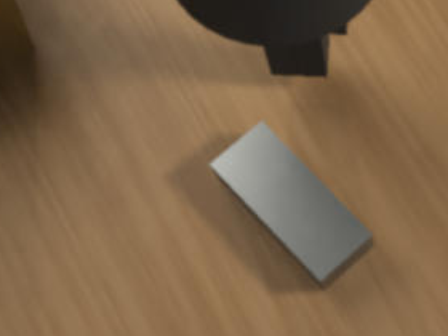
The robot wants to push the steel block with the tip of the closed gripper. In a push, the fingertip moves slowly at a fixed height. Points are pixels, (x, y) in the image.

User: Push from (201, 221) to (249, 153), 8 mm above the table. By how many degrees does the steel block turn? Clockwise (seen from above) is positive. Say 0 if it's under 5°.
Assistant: 39

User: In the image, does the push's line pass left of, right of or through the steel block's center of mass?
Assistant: Left of it
